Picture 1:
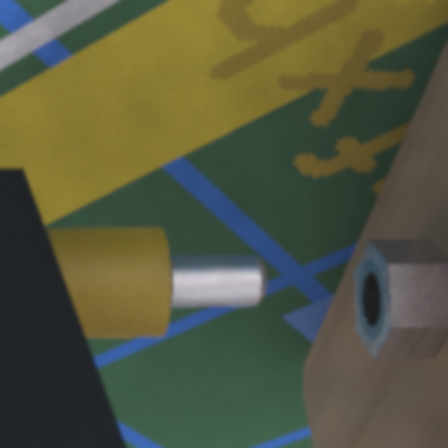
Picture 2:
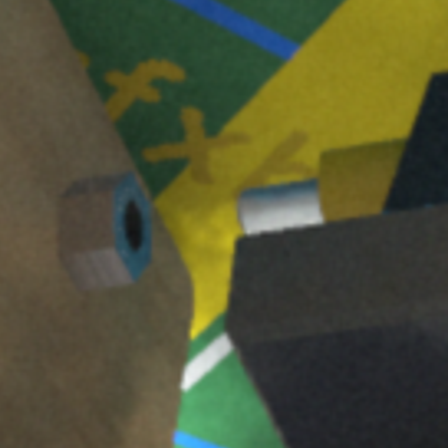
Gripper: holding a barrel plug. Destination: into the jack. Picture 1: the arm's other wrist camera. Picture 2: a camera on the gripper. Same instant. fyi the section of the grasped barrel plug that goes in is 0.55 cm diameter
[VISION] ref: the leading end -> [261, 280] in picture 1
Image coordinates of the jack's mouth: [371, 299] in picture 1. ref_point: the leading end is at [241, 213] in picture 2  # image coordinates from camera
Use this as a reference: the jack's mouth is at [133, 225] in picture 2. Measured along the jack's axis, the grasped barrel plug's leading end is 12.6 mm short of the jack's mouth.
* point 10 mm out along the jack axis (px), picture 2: [213, 213]
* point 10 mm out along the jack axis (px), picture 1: [282, 301]
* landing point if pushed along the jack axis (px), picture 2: [141, 228]
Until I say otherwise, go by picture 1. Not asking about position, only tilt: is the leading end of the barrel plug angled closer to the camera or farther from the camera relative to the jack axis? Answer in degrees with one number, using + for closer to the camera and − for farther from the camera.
0
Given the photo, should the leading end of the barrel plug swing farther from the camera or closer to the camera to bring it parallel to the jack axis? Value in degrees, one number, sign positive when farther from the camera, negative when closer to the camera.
0
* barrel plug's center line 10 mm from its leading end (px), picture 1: [170, 281]
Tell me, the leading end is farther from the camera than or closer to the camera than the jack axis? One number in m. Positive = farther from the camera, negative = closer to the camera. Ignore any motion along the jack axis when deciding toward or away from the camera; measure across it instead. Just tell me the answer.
-0.001
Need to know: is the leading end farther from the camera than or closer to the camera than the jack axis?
closer
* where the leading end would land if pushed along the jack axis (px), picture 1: [374, 278]
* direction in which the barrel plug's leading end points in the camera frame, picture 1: [0.99, -0.01, 0.12]
